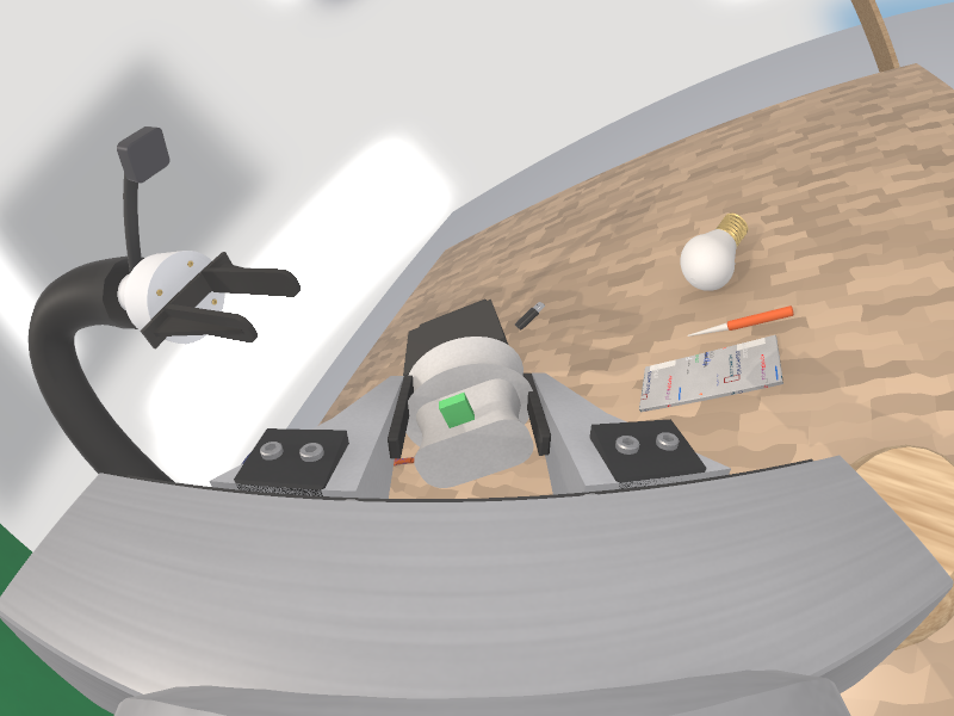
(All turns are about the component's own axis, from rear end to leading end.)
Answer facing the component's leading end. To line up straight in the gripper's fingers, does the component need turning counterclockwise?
Yes
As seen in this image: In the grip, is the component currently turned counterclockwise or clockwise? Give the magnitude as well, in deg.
20.1 degrees counterclockwise
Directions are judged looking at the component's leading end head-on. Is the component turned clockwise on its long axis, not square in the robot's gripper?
Yes
